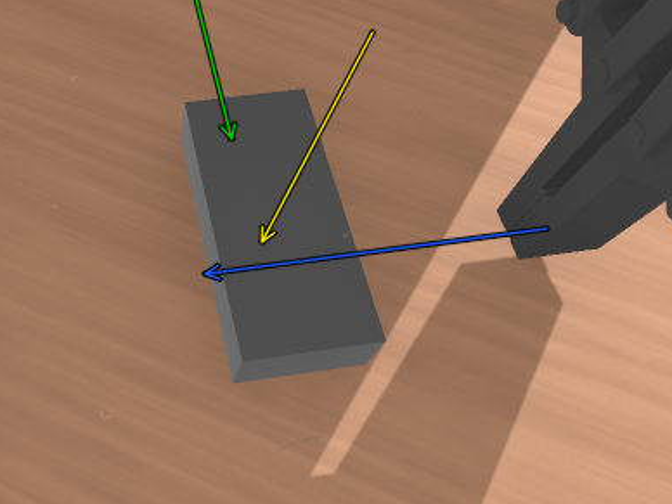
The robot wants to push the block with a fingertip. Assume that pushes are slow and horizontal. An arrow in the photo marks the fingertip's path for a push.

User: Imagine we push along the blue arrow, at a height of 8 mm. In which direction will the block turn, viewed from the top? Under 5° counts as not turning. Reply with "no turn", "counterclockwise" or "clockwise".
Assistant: clockwise
